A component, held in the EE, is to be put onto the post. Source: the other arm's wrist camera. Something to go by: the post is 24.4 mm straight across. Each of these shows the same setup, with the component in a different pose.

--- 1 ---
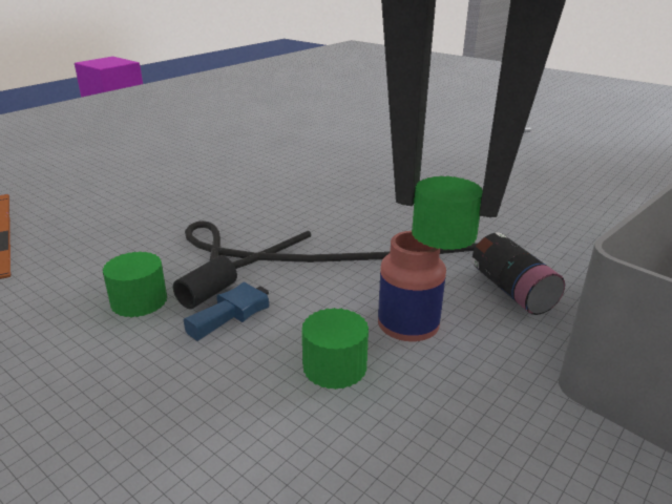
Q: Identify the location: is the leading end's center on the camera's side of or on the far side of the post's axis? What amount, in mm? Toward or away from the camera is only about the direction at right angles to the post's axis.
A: Camera's side, 1 mm

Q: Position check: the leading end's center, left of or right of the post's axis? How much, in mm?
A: Right, 13 mm

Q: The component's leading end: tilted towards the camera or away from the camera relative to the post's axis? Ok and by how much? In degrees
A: 0°

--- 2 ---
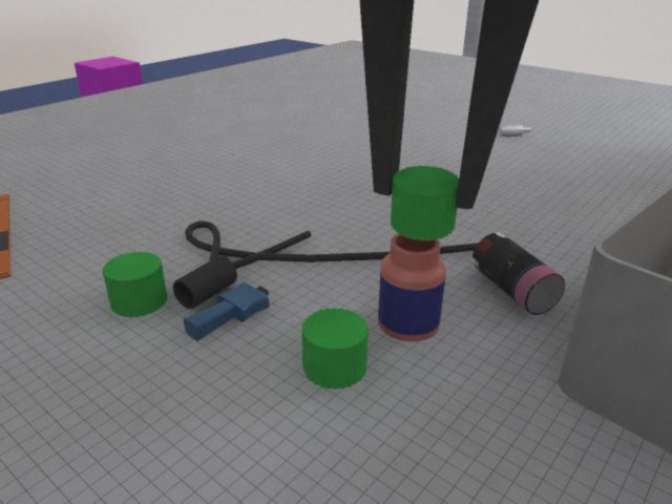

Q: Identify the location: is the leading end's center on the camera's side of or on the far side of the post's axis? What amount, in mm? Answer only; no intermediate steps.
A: Far side, 1 mm

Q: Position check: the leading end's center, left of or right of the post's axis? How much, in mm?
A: Right, 3 mm

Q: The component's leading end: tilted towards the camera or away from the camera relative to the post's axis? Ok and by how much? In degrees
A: Away, 4°

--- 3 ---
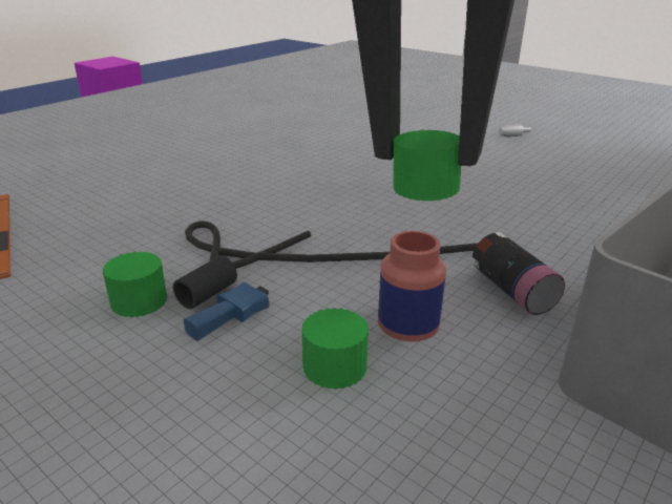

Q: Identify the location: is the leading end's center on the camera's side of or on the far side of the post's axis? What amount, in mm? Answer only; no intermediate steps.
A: Far side, 3 mm

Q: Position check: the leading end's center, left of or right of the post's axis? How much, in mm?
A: Right, 3 mm

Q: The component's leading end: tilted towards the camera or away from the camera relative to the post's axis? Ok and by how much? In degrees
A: Towards, 1°

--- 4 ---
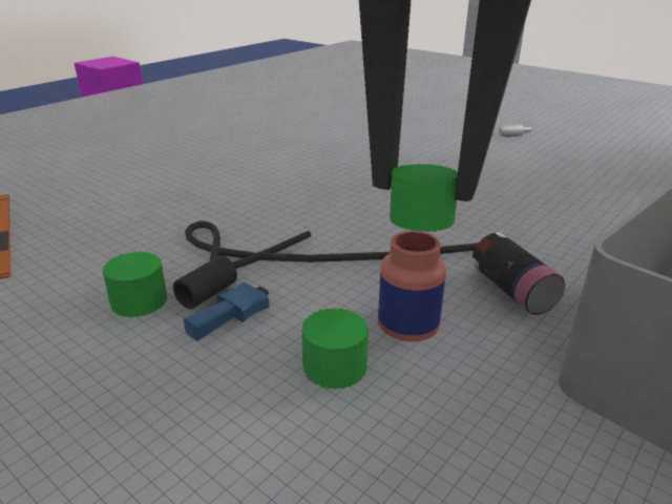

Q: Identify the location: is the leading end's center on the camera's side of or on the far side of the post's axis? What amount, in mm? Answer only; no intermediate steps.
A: Camera's side, 1 mm

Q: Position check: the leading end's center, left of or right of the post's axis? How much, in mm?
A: Right, 2 mm

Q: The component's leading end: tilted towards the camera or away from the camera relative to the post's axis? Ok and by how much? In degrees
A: Towards, 6°

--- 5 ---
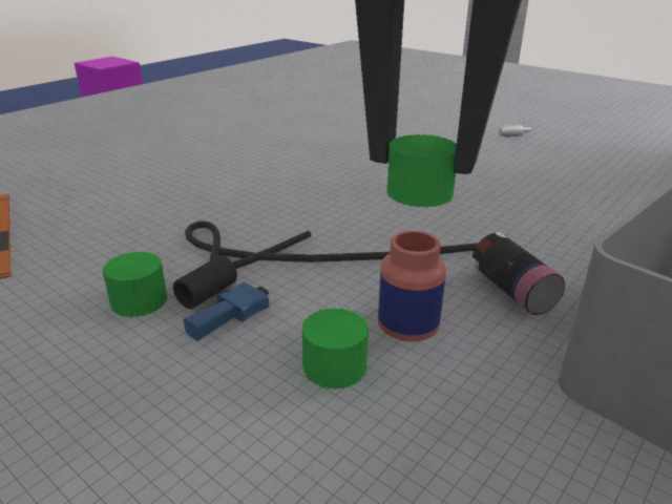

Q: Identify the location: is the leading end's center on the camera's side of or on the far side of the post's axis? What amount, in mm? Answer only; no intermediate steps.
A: 0 mm

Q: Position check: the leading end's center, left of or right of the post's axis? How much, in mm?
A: 0 mm

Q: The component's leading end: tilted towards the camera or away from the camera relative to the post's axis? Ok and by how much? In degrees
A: 0°

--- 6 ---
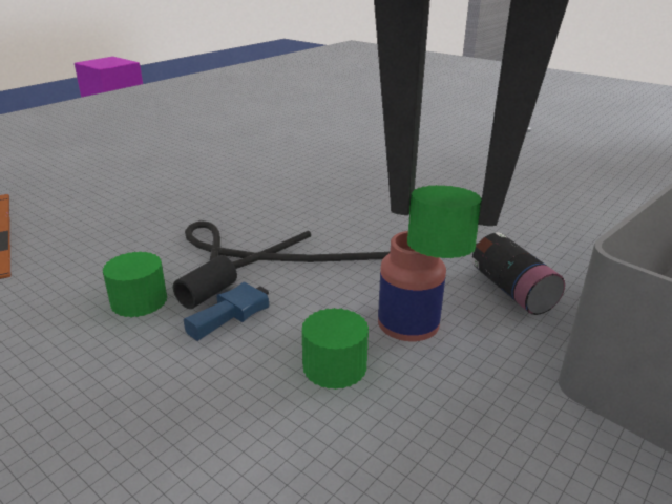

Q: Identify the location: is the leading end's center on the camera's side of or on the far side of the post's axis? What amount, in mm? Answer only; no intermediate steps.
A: Camera's side, 14 mm

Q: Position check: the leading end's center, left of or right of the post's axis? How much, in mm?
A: Right, 12 mm

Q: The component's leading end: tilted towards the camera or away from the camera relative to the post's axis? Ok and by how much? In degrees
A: Towards, 5°
